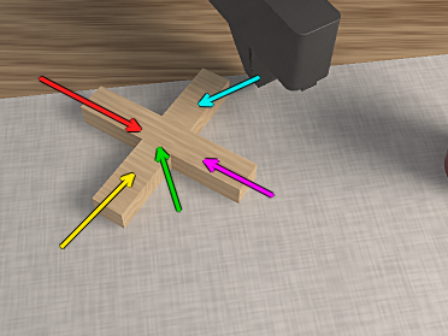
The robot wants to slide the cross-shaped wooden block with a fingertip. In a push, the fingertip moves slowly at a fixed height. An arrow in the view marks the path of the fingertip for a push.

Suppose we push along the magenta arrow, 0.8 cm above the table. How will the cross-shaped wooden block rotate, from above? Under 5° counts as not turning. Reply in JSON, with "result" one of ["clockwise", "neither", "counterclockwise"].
{"result": "neither"}

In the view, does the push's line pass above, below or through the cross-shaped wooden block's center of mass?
Through it

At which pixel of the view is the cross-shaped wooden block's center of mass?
[166, 142]

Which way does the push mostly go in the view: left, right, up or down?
left
